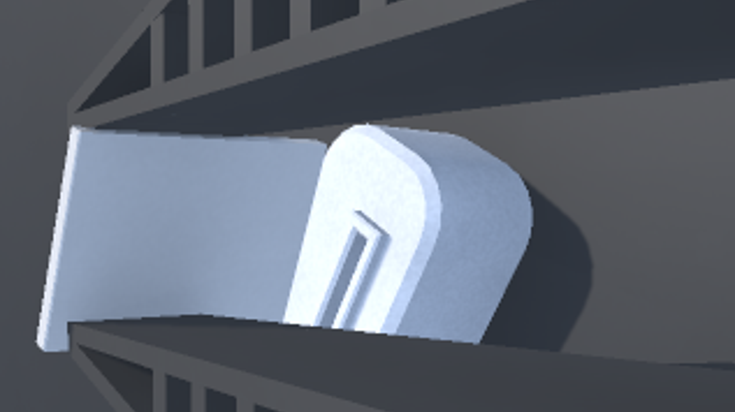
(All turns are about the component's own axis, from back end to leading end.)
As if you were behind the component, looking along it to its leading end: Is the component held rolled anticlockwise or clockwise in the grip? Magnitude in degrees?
Clockwise, 21 deg

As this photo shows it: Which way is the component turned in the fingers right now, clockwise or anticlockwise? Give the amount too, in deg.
Clockwise, 21 deg

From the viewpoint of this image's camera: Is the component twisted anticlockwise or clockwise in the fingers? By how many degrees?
Clockwise, 21 deg

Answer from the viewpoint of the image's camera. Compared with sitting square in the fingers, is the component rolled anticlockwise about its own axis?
No
